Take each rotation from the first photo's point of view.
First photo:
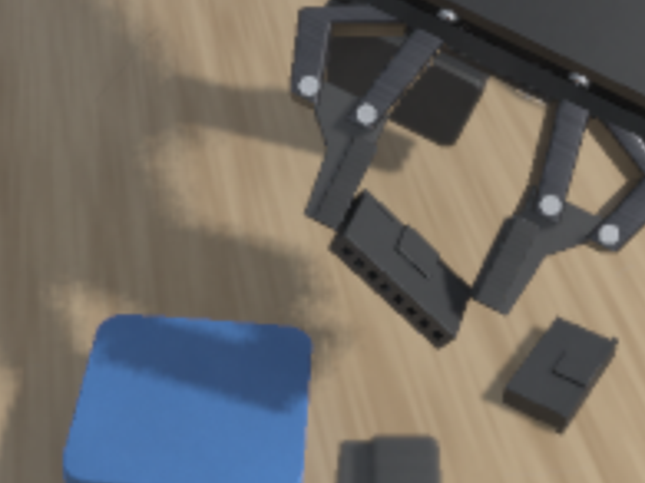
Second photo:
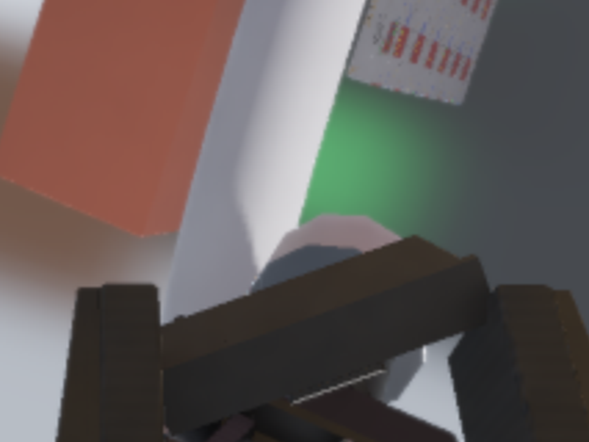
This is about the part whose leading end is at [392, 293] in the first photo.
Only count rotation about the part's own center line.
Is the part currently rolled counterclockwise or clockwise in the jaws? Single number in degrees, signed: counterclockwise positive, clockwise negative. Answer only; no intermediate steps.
-20
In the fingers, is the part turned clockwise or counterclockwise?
Clockwise
